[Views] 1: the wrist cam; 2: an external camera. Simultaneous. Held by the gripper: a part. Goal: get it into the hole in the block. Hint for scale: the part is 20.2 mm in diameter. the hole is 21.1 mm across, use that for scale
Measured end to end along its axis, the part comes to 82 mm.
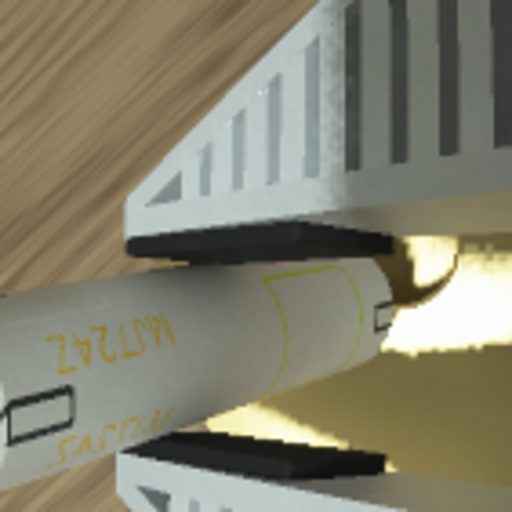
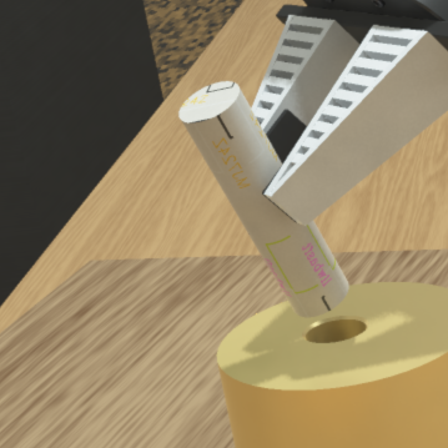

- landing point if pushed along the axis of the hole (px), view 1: [349, 304]
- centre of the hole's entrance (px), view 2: [335, 329]
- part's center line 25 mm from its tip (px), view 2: [288, 240]
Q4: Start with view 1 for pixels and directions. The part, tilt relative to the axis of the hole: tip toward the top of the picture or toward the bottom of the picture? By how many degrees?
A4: 6 degrees up
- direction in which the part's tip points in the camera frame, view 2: [0.34, 0.74, 0.59]
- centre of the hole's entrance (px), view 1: [395, 245]
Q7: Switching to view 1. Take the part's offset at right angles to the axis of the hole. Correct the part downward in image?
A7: No
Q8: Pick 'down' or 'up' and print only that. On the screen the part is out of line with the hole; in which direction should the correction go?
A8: up
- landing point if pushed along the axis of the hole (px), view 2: [329, 344]
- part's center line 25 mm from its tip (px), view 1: [252, 327]
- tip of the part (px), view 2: [320, 296]
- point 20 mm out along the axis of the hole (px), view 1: [386, 240]
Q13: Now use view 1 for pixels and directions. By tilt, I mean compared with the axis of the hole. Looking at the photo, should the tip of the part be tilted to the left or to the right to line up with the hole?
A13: To the left.
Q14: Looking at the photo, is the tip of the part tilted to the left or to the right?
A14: To the right.
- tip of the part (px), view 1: [336, 306]
